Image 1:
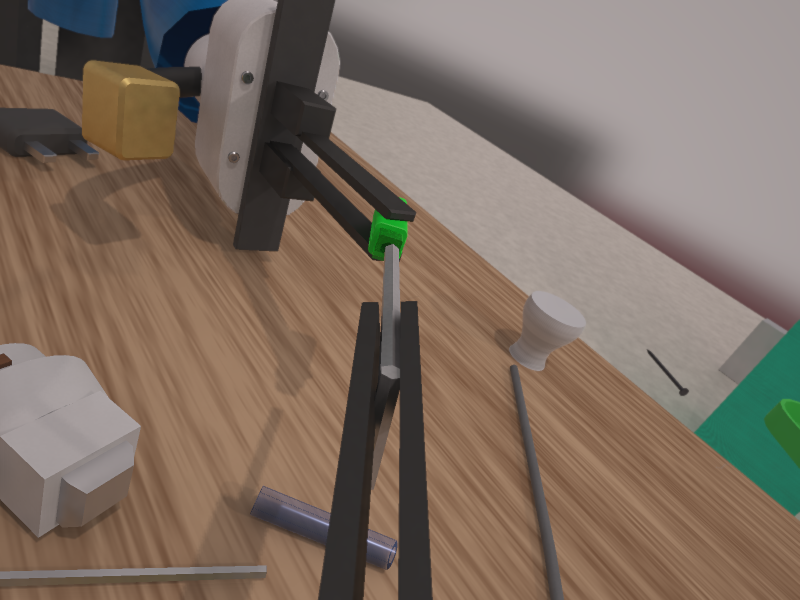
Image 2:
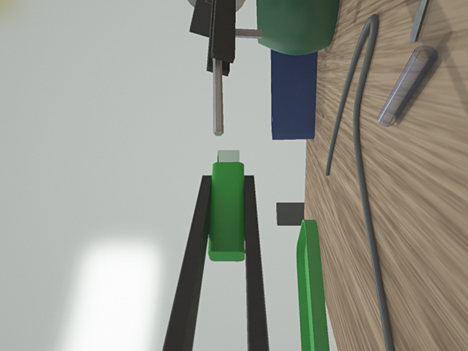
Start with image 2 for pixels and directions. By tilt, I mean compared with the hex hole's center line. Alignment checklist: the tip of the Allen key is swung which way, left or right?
right
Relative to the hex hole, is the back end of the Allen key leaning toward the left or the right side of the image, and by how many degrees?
Toward the left side, 2.7 degrees
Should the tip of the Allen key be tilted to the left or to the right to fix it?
The tip should be tilted to the left.
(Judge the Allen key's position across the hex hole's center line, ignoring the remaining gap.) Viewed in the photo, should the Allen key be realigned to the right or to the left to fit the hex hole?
Right
